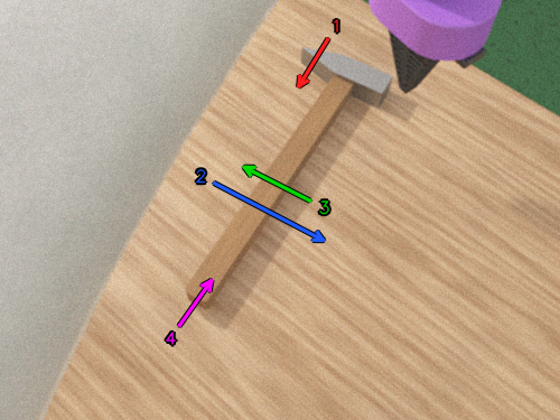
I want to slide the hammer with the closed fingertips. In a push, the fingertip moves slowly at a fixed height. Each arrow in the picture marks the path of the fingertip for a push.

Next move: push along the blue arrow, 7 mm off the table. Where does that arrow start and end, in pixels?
From (214, 183) to (323, 240)

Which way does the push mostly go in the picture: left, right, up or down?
right

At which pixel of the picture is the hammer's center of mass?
(340, 92)

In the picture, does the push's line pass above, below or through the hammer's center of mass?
Below it

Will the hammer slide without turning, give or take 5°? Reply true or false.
false
